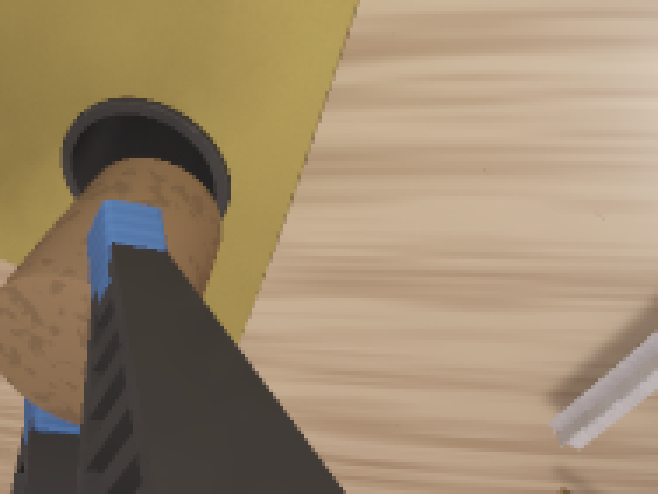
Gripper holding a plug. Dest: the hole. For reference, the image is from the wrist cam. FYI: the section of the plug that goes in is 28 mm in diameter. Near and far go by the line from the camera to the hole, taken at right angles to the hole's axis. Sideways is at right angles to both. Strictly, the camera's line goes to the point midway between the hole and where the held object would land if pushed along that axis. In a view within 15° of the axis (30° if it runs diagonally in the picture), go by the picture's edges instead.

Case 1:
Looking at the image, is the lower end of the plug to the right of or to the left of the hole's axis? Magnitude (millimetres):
5.5 mm right

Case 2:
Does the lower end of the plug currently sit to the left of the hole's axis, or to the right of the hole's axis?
Right

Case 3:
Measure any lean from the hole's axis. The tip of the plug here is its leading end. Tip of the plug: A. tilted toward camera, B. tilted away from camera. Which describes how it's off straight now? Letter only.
B

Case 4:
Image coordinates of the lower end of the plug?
[153, 220]

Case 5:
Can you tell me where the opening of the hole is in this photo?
[142, 180]

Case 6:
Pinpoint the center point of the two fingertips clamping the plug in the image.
[83, 302]

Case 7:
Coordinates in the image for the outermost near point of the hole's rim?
[172, 126]

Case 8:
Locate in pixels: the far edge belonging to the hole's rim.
[115, 227]

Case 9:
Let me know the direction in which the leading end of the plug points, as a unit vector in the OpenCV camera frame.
[0.32, -0.58, 0.75]

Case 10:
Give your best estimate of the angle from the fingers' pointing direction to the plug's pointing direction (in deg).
28

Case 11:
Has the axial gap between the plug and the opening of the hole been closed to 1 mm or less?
No

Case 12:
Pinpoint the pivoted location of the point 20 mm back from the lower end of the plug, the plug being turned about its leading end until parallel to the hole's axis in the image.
[112, 294]

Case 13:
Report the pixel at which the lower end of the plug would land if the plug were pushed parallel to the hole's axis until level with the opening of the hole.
[168, 193]

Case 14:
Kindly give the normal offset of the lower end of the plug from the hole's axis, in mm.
5.6
